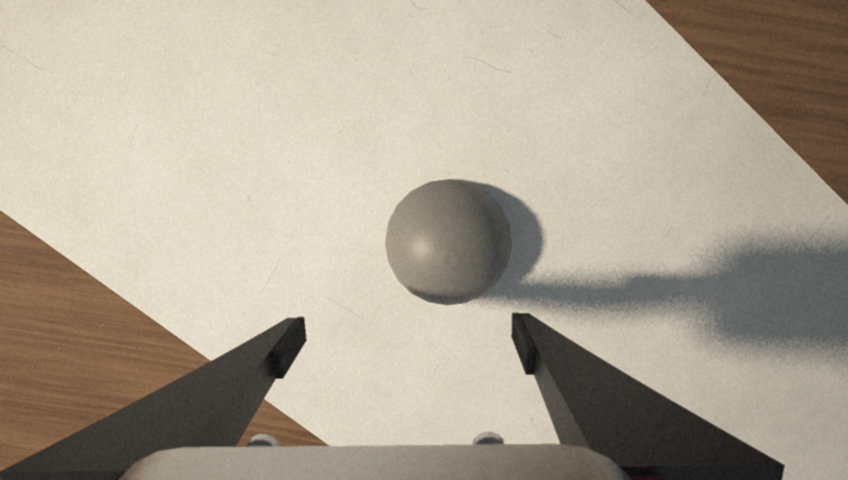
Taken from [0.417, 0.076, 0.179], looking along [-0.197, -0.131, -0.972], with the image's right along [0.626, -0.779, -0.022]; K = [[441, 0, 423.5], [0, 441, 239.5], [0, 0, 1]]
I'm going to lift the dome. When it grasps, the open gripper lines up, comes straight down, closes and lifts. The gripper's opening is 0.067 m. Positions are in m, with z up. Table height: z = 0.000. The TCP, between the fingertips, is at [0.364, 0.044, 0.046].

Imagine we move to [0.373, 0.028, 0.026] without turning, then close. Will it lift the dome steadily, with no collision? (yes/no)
no

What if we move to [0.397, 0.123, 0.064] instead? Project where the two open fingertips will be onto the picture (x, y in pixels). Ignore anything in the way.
[102, 82] and [368, 72]
